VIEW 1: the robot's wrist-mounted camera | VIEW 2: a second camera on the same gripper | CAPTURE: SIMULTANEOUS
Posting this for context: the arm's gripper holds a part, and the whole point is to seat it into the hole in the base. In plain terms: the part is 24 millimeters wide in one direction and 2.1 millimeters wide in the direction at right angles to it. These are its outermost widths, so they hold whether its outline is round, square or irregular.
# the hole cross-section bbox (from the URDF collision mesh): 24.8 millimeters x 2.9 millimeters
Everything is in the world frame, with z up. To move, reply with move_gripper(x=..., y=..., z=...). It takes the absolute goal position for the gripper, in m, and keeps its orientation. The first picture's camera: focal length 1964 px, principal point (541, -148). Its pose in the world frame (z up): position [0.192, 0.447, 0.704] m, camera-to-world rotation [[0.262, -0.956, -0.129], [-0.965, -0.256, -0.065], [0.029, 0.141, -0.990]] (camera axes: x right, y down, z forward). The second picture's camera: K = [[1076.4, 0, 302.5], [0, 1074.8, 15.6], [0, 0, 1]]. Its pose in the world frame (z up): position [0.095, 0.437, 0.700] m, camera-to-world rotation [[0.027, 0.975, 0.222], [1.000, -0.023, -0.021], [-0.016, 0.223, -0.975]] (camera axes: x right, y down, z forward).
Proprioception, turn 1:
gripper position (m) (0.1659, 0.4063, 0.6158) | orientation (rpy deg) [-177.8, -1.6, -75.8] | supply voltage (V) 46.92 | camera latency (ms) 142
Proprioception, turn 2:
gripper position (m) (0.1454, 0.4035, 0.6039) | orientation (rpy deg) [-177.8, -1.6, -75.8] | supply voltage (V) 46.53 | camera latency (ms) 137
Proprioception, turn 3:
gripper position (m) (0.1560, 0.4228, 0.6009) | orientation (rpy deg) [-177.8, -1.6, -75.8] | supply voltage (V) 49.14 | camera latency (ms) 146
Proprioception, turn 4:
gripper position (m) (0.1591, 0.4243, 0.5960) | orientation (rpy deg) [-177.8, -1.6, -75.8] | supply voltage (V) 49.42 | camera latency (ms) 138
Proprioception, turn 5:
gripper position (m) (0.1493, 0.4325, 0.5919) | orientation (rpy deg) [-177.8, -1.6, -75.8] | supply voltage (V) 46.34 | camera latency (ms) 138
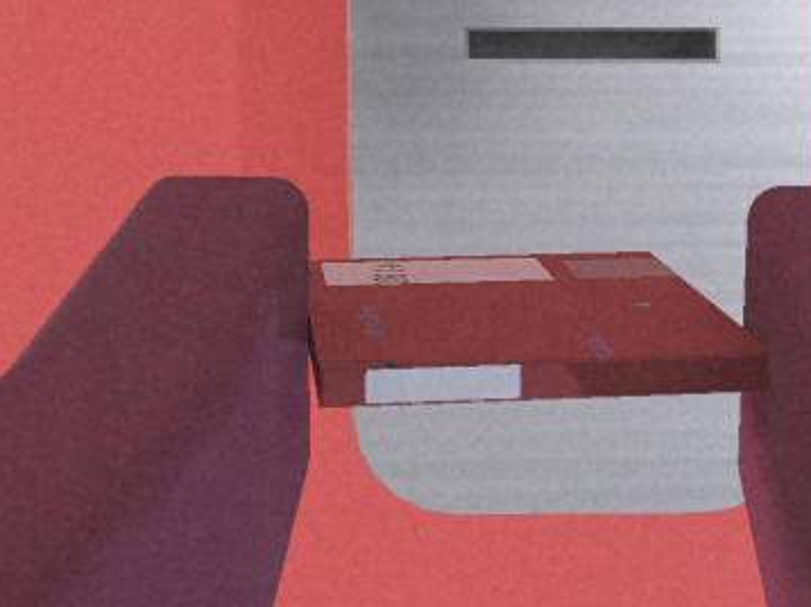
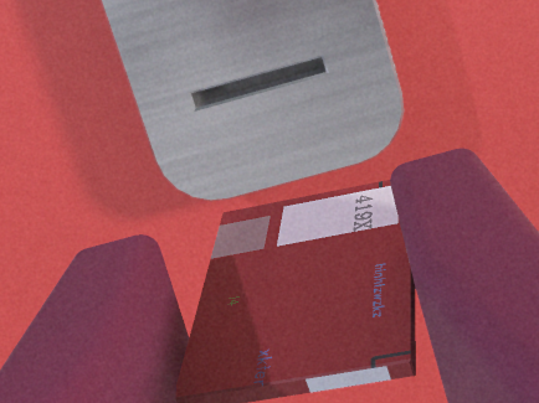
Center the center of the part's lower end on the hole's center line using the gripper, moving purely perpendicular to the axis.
move_gripper(x=0.1526, y=0.4216, z=0.5919)
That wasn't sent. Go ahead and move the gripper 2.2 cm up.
move_gripper(x=0.1493, y=0.4325, z=0.6139)
